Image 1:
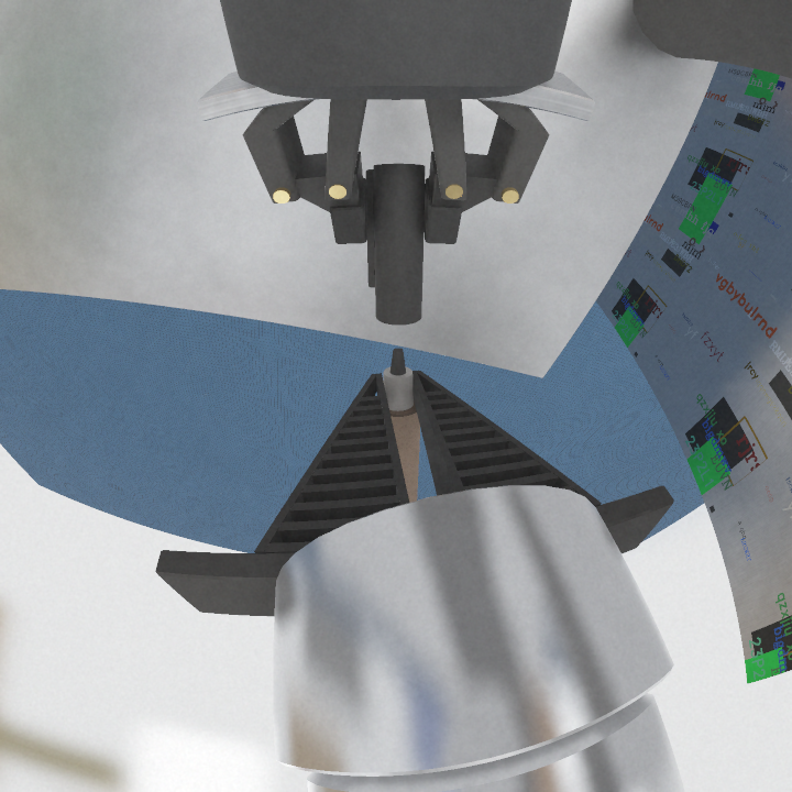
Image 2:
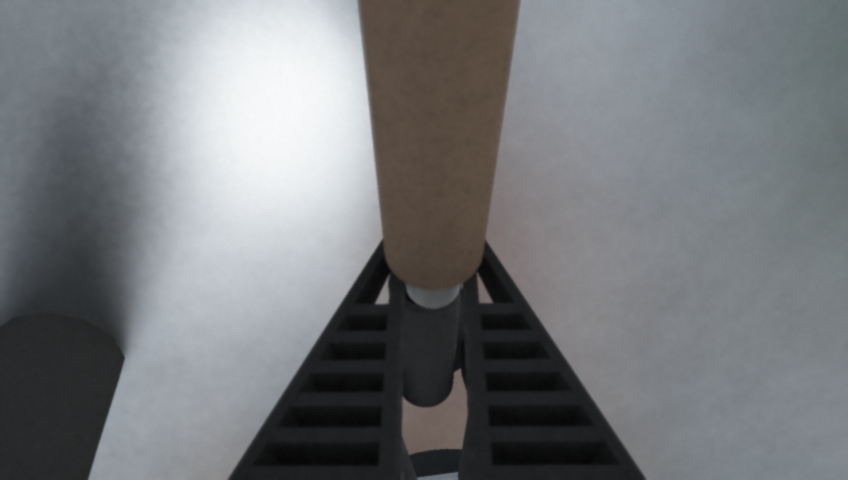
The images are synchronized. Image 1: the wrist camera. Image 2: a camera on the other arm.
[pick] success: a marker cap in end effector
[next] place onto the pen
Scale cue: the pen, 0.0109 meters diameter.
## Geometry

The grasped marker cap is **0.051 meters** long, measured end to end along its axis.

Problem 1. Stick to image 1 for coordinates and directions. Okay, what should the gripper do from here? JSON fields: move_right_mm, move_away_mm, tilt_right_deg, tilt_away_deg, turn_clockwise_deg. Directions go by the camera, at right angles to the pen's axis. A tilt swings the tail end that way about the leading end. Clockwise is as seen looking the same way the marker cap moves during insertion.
{"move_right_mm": -0.3, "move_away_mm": -9.7, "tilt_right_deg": 0, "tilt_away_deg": 3, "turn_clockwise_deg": 0}
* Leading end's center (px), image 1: (398, 317)
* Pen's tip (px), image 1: (398, 349)
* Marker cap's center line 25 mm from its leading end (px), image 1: (398, 244)
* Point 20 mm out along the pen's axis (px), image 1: (397, 289)
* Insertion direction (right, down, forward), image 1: [0.00, 0.87, 0.49]
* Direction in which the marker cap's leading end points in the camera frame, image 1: [0.00, 0.84, 0.54]
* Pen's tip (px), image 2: (432, 304)
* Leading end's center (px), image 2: (424, 281)
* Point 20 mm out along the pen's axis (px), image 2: (431, 346)
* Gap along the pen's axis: 8.1 mm
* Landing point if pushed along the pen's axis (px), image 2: (424, 262)
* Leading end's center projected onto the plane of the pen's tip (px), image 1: (398, 339)
